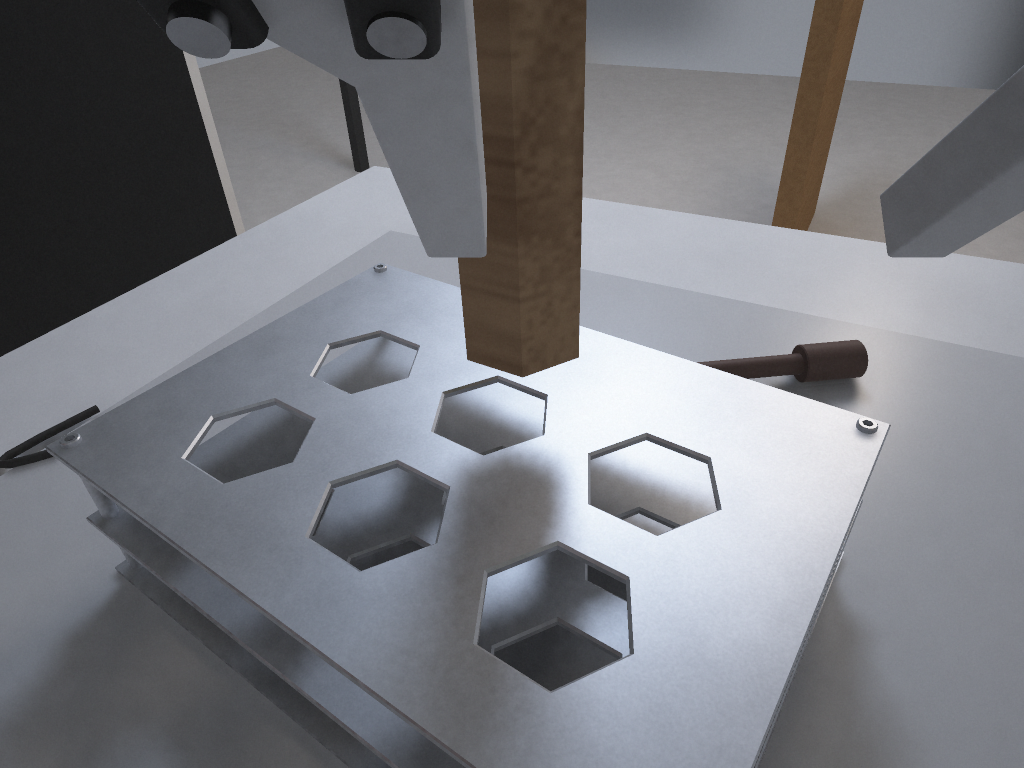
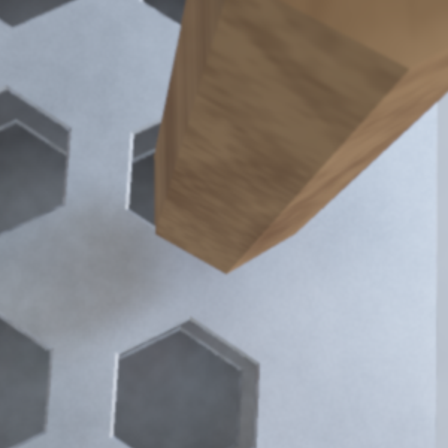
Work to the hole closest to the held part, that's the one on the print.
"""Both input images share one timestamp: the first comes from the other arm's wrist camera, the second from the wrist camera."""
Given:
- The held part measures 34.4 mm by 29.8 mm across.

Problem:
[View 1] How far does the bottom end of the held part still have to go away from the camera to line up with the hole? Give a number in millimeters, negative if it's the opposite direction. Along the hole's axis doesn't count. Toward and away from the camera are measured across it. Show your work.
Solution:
View 1: bottom at x=523, y=341, hole at x=491, y=412
View 2: bottom at x=224, y=194, hole at x=197, y=175
Let g be the gap along the axis, d the offset away from view 1's camera, and s the offset to the right in view 1
s ≈ 10.4 mm
In view 1 it looks 19.0 mm out along the axis: 0.78 g + 0.62 d - 0.02 s = 19.0
In view 2 it looks -1.7 mm out along the axis: 0.24 g + 0.8 d - 0.55 s = -1.7
Solving: g = 27.1 mm, d = -3.1 mm
Final answer: 3.1

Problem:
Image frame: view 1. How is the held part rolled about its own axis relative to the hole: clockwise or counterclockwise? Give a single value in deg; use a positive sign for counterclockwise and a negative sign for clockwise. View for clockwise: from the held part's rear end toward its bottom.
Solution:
4

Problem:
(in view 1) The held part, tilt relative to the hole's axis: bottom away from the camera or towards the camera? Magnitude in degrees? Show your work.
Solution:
Bottom at x=523, y=341
50 mm back along its center line: x=516, y=161
If it were straight, that would be at x=516, y=161
The difference has a component of 0.0 px away from the camera
At about 1.4 px/mm, that's 0.0 / 1.4 = 0.0 mm
Its rear end leans asin(0.0 / 50) = 0° that way
Final answer: 0°

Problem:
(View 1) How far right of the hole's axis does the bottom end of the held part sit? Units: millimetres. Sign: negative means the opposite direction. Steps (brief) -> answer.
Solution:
Bottom at x=523, y=341, hole at x=491, y=412
Gap along the axis ≈ 27.1 mm
Pushed straight in, it lands at x=525, y=417
Its miss has a component of 34.3 px right
Scale that way ≈ 3.31 px/mm
Offset = 34.3 / 3.31 = 10.4 mm
Final answer: 10.4

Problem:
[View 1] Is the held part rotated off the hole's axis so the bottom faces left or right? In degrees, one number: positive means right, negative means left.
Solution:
0
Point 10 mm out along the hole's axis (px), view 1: x=489, y=386
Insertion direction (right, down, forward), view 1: [0.04, 0.81, 0.58]
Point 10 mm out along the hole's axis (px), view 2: x=201, y=165
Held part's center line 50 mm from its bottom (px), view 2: x=258, y=133
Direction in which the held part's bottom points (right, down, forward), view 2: [0.00, 0.22, 0.98]
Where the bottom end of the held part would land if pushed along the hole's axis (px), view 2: x=211, y=217

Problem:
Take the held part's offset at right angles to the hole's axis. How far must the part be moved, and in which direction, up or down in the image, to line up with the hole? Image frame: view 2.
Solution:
10.4 mm up
